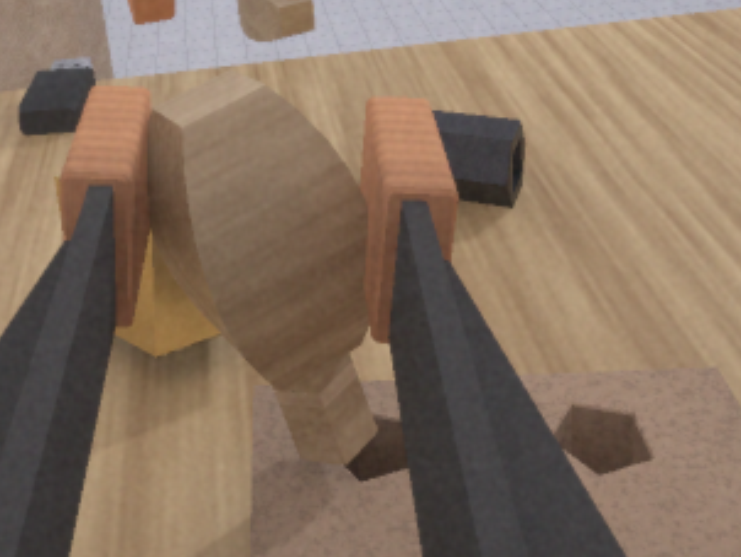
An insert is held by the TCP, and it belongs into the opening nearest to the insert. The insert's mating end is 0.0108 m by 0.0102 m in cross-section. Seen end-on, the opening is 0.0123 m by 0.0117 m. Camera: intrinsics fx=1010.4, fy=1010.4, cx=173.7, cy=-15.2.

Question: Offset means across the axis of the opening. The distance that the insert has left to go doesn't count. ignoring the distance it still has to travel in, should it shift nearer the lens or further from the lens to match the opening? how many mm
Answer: further from the lens, 3 mm
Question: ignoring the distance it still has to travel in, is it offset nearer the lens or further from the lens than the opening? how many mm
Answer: nearer the lens, 3 mm
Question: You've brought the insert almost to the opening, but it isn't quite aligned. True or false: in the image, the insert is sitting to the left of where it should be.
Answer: True
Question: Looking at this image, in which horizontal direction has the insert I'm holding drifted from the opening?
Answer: To the left.
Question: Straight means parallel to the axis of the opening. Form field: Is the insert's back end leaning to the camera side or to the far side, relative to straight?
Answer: The back end leans 3.5° to the far side.
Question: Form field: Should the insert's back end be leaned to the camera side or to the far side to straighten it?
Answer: The back end should be leaned 3.5° to the camera side.
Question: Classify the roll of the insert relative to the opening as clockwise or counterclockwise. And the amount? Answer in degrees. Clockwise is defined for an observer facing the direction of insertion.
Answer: Counterclockwise, 28.3°
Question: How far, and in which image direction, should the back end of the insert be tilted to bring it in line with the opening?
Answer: 13.3° to the right
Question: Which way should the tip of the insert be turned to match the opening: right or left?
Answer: Left
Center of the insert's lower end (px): [337, 438]
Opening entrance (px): [371, 444]
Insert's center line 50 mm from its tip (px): [209, 102]
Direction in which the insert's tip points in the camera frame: [0.34, 0.91, 0.23]
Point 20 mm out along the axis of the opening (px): [361, 321]
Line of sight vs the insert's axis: 51.5°
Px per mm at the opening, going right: 7.5
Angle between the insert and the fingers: 95.5°
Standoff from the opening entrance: 4 mm
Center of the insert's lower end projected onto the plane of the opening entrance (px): [339, 462]
